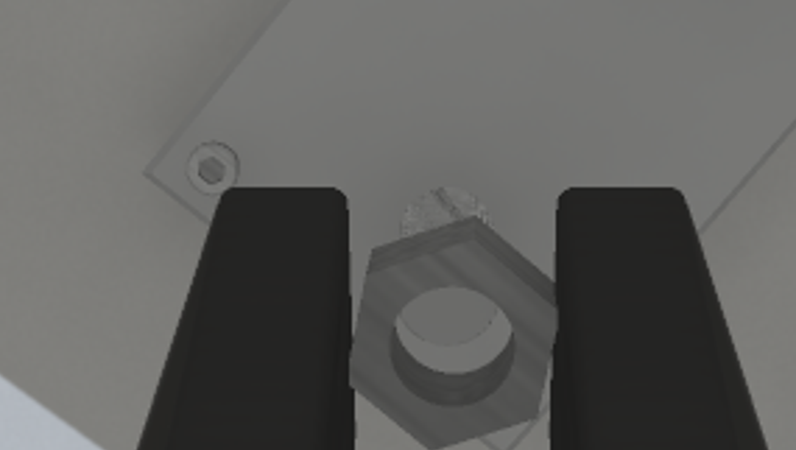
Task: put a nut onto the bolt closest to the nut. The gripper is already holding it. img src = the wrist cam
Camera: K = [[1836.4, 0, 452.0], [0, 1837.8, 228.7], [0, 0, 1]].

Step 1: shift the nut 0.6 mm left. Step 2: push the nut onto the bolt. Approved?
No. Tilt the nut's tail end 2 degrees toward the top of the picture, pivoting on its leading end. Then make that move, and guide it straight on.

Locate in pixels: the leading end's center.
[454, 316]

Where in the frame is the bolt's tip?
[447, 295]

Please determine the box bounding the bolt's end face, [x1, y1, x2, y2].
[394, 244, 500, 346]

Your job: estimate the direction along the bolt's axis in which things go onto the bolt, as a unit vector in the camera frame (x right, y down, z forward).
[0.00, -0.21, 0.98]

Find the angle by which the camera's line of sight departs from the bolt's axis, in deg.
14 degrees

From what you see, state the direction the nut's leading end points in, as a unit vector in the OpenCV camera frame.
[0.02, -0.25, 0.97]

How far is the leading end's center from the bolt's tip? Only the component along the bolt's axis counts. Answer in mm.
Hard to tell when looking along the axis: about 3 to 21 mm. A look from the side would settle it.

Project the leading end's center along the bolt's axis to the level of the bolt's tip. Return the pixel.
[453, 291]

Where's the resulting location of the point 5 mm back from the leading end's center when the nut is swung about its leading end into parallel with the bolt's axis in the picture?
[454, 332]
